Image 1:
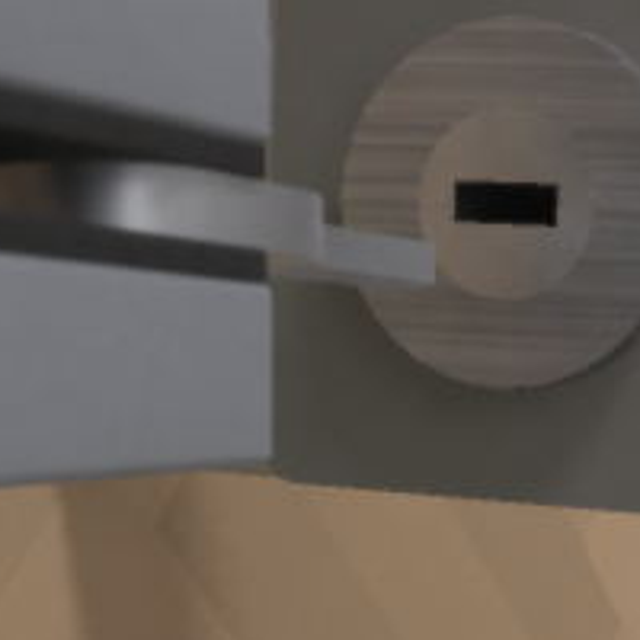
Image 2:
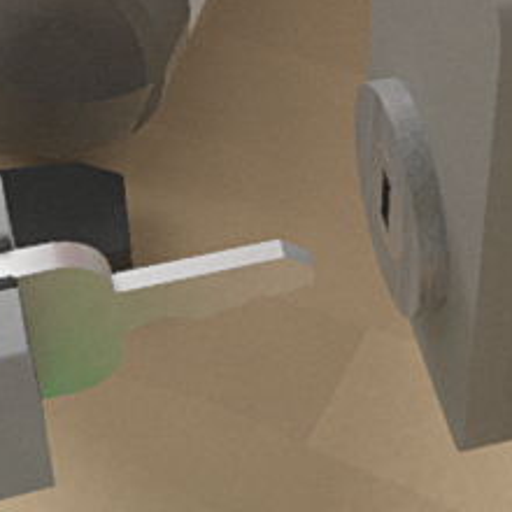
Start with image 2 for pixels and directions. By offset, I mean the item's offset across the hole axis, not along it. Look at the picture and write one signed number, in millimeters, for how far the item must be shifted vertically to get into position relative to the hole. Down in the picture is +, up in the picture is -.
-5.4 mm
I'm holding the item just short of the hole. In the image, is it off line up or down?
down
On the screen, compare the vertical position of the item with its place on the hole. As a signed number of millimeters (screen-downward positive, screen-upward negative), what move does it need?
-5.4 mm
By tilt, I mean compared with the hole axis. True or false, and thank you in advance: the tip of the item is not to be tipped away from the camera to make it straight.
False
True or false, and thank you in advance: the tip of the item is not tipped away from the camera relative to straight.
True
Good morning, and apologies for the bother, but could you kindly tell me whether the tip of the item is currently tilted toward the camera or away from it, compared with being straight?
Toward
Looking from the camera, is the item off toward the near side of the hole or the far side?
Near side
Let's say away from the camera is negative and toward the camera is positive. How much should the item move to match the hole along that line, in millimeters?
-1.3 mm
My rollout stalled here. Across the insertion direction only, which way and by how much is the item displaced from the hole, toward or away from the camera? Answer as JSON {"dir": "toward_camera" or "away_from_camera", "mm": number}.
{"dir": "toward_camera", "mm": 1.3}
